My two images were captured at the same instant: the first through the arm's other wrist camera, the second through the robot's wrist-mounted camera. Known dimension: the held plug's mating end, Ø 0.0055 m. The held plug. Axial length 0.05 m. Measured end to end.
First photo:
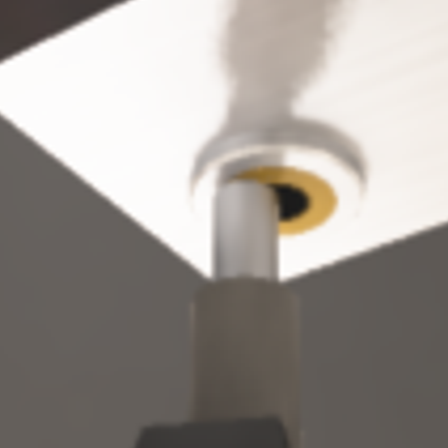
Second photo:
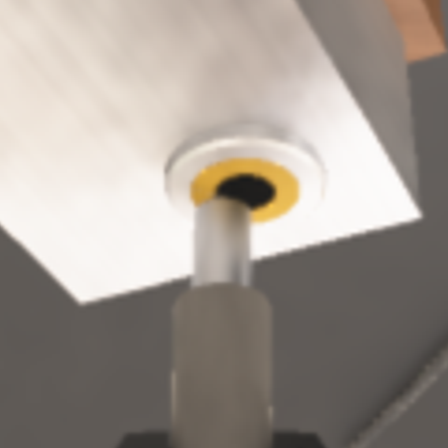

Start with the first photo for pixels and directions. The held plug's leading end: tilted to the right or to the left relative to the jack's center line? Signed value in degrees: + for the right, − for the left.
0
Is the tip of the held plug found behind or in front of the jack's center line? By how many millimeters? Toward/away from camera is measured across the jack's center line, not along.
in front, 1.7 mm
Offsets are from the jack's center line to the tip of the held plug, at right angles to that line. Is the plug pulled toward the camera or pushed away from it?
pulled
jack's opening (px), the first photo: (276, 202)
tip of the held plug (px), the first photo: (244, 192)
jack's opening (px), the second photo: (245, 192)
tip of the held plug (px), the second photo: (222, 208)
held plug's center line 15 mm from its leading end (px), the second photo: (222, 347)
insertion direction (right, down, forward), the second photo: [0.00, -0.86, 0.51]
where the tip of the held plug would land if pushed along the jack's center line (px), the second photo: (222, 207)
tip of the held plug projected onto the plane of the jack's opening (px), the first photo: (244, 190)
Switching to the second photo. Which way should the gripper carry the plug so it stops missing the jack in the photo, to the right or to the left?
It should carry it to the right.
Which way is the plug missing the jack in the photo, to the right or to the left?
It's missing it to the left.
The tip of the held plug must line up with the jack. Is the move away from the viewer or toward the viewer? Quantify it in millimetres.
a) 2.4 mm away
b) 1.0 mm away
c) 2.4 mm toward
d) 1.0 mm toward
c
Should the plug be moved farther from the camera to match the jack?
No
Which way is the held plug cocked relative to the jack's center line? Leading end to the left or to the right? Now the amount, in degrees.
0 degrees
